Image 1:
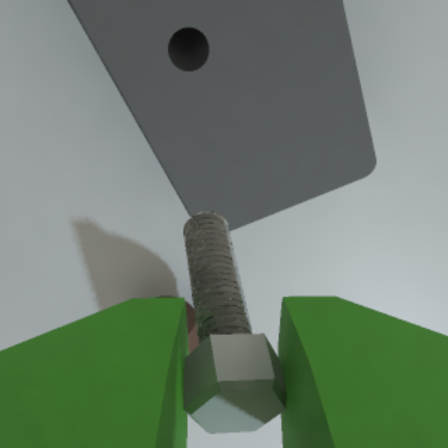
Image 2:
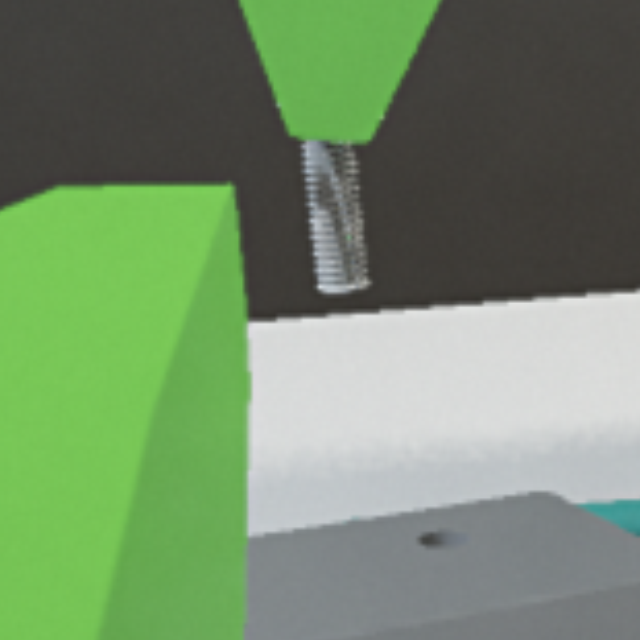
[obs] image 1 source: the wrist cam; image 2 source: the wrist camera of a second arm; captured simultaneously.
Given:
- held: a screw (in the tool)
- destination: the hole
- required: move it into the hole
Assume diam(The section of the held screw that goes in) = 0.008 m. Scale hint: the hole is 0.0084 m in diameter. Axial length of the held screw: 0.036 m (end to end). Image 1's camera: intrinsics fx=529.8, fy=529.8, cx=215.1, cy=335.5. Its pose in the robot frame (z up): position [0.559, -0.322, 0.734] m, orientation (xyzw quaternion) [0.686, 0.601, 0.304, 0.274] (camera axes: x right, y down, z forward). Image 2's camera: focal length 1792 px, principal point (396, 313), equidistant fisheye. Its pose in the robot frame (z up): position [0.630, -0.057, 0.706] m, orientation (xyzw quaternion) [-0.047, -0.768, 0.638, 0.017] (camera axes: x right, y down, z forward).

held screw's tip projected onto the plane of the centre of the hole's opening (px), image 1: (191, 117)
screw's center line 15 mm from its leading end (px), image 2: (332, 187)
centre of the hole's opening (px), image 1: (188, 50)

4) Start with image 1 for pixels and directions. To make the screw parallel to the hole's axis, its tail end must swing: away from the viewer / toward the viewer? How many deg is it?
toward, 4 deg
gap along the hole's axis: 40.6 mm
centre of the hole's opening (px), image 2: (443, 539)
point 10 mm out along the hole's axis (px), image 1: (191, 70)
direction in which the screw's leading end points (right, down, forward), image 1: [-0.13, -0.78, 0.61]
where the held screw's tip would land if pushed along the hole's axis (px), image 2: (353, 542)

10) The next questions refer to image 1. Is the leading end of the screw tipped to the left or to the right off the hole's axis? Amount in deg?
left, 2 deg
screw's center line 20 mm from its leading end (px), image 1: (222, 317)
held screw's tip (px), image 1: (205, 228)
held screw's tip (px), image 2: (343, 285)

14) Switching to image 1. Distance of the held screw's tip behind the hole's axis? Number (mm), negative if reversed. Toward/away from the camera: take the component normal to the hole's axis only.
+13.9

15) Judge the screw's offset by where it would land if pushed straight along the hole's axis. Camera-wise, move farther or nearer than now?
Nearer
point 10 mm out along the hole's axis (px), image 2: (442, 477)
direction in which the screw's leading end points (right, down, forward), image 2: [0.10, 0.97, 0.23]

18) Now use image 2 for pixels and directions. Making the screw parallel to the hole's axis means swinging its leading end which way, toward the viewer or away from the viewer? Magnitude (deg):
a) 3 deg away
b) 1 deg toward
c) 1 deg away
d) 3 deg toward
d

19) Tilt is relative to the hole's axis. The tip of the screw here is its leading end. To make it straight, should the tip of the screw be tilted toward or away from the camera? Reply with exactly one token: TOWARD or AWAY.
TOWARD
